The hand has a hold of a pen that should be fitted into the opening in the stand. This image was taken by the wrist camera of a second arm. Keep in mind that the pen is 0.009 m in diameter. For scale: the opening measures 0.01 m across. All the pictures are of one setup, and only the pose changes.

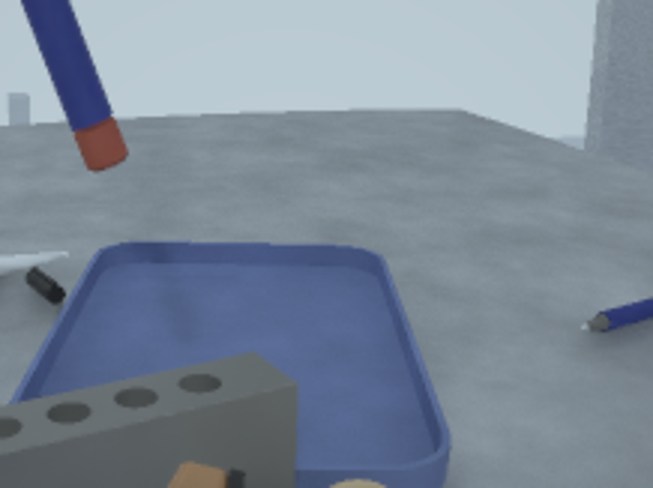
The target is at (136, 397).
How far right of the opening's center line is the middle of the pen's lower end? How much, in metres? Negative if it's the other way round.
-0.0039
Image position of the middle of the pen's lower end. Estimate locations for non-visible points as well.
(109, 164)

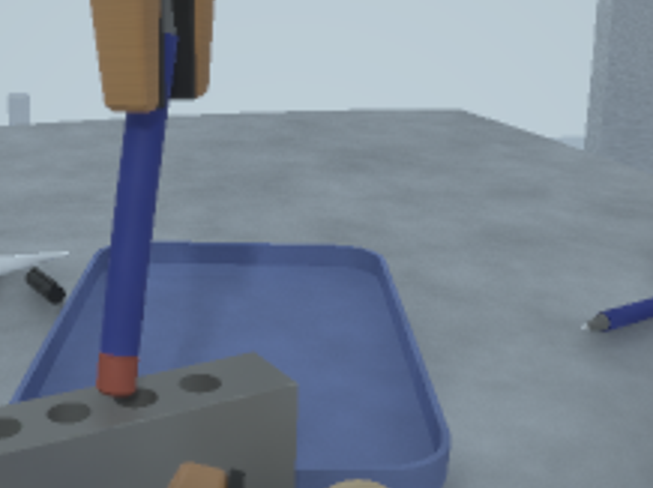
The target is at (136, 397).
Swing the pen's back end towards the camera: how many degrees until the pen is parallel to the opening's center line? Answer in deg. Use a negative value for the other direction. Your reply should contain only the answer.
12
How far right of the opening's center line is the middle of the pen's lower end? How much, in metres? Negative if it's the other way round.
-0.0046
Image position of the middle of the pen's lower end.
(115, 392)

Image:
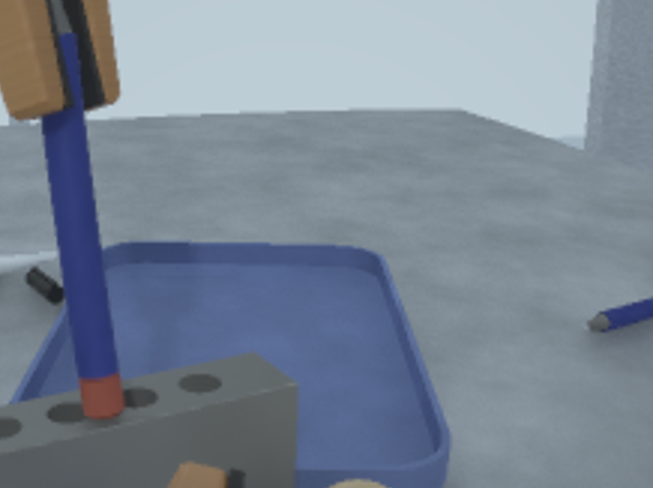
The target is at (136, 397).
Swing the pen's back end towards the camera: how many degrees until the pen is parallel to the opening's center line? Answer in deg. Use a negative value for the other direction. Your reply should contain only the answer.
9
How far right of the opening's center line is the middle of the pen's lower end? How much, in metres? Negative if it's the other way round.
-0.0070
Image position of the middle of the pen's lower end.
(105, 414)

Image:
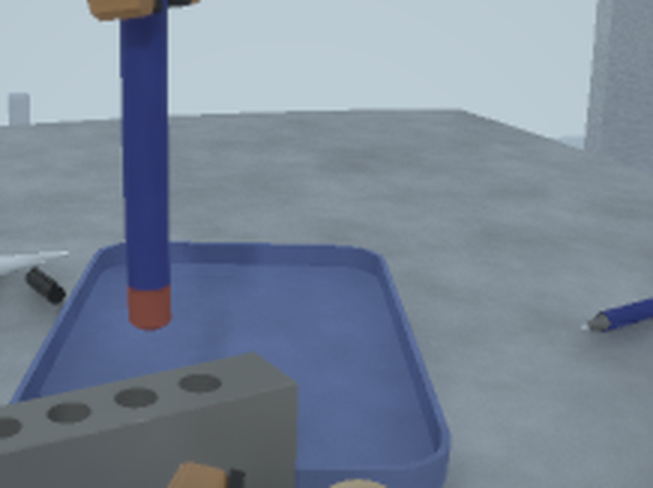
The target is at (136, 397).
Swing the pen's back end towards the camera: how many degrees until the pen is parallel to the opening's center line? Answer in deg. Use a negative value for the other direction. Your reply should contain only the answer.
-5
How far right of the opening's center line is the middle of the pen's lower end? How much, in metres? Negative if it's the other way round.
0.0037
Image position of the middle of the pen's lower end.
(150, 322)

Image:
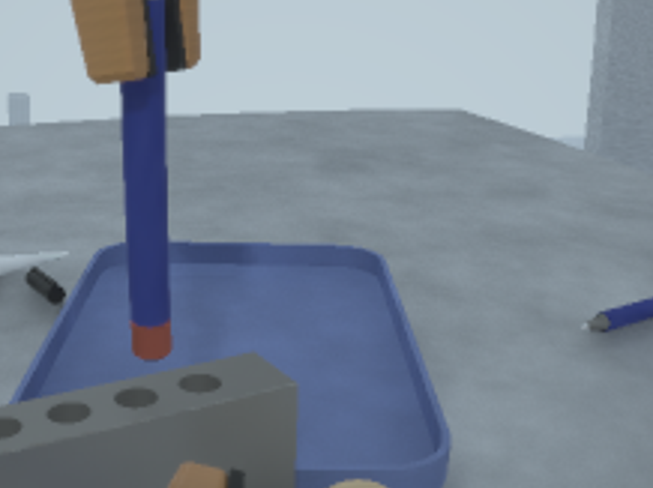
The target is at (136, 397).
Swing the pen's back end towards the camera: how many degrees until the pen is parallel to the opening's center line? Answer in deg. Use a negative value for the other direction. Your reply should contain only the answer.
-8
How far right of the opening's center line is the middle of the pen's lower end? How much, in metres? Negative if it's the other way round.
0.0041
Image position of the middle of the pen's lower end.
(152, 352)

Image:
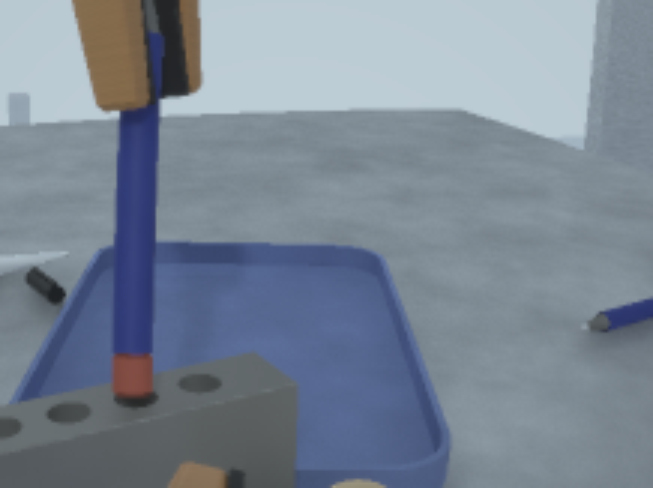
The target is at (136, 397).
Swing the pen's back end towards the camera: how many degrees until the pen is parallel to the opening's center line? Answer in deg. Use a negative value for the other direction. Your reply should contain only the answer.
20
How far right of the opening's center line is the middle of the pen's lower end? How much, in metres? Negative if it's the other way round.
-0.0009
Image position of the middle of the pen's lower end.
(132, 395)

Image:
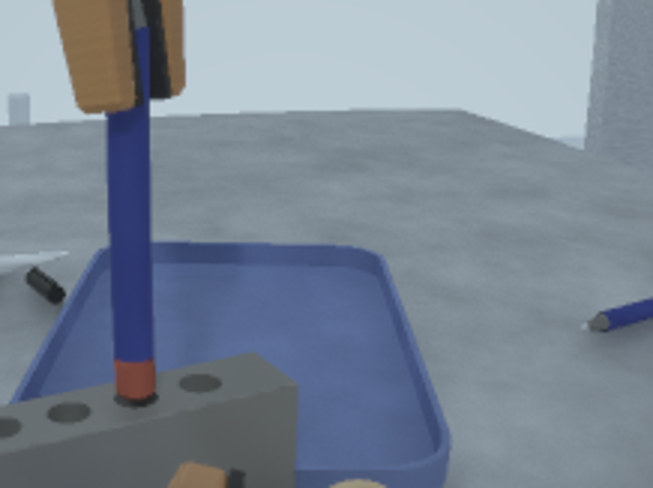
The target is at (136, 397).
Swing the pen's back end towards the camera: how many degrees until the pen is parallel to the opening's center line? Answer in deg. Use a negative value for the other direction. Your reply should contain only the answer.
0
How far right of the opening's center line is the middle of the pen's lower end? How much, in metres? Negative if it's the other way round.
0.0000
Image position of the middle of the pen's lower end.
(135, 392)

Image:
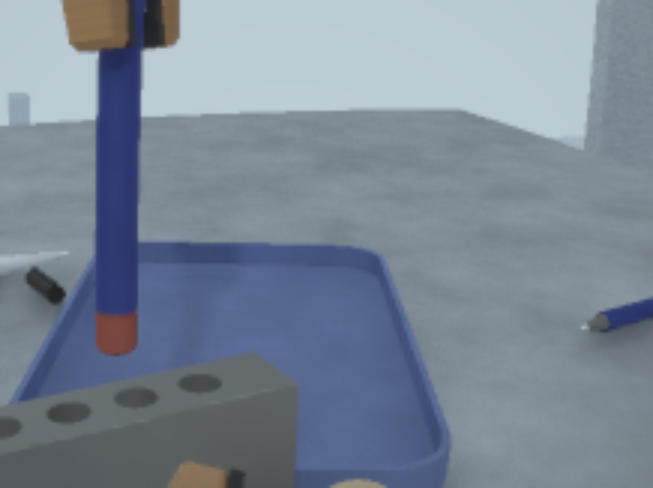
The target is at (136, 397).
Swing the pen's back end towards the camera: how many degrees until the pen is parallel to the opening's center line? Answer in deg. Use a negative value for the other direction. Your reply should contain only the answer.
4
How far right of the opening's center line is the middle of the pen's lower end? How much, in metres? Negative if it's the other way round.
-0.0039
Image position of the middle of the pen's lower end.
(116, 349)
